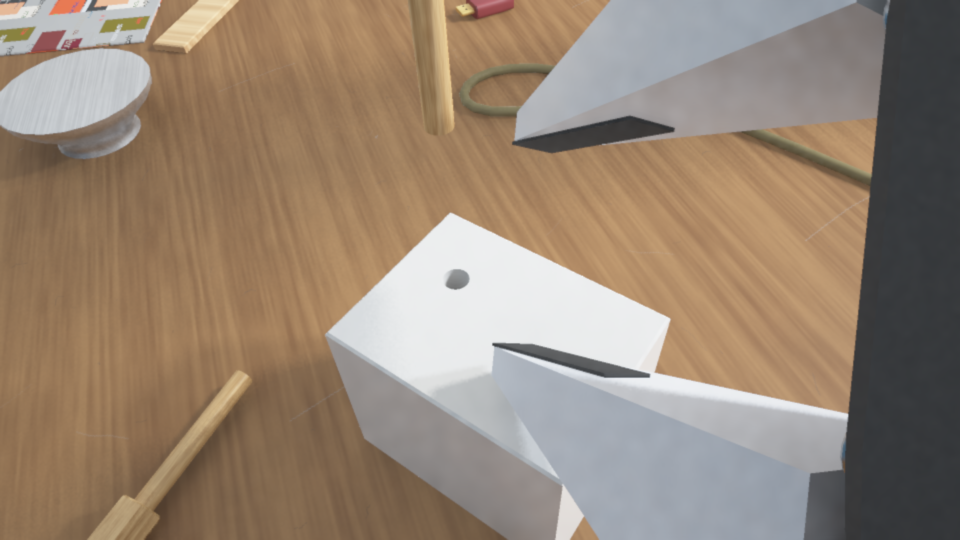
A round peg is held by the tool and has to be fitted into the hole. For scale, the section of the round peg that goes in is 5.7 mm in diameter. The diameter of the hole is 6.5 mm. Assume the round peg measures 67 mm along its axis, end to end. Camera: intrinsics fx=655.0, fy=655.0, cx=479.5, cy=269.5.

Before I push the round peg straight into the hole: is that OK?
Yes. It's lined up and straight, so push it straight in.

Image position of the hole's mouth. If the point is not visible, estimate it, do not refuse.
[456, 279]

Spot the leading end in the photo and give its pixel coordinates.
[439, 126]

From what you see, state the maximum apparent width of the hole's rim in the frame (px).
27 px

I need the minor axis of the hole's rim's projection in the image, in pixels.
21 px

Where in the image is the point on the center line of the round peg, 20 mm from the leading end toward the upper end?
[428, 25]

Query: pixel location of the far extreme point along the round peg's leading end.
[438, 116]

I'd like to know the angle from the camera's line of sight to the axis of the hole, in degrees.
40°

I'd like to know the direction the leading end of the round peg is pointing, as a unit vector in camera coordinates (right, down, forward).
[0.04, 0.65, 0.76]

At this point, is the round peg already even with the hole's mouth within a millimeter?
No

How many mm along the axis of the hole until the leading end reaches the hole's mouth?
44.7 mm

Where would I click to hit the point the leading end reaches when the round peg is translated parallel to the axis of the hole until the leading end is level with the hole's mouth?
[455, 280]

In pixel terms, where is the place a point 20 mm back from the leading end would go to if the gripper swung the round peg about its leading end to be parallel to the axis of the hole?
[428, 25]
